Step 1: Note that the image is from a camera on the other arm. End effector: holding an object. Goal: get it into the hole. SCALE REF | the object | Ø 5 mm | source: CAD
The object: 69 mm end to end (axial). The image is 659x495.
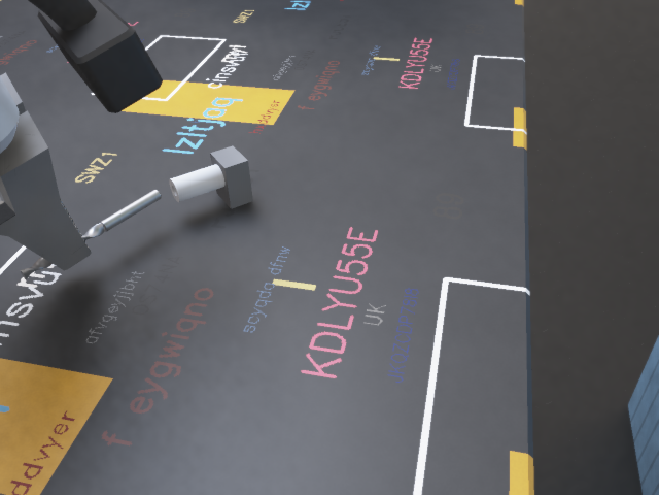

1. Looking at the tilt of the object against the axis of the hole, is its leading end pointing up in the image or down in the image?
Up
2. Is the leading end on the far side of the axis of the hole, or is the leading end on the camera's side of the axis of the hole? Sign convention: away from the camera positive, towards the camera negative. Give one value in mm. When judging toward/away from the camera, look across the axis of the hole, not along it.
-0.7
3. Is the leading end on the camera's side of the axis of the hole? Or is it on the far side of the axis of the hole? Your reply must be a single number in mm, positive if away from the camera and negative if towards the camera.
-0.7
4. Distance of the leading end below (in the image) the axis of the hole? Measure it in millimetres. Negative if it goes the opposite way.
-1.0
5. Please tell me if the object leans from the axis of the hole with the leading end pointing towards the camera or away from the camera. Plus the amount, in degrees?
Away, 16°
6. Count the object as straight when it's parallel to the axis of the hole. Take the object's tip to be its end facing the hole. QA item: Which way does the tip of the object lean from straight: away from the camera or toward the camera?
The tip leans 16° away from the camera.
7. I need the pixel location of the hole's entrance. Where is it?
(174, 190)
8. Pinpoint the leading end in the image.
(158, 193)
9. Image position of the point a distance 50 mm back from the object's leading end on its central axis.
(64, 249)
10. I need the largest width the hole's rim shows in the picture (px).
11 px
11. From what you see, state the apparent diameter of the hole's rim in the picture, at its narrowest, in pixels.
2 px
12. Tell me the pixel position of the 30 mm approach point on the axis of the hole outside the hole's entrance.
(111, 211)
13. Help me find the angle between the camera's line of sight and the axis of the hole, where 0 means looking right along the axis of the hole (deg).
77°
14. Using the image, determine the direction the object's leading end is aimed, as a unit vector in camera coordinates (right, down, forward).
[0.62, -0.52, 0.59]
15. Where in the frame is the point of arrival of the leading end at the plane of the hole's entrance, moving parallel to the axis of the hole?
(173, 188)
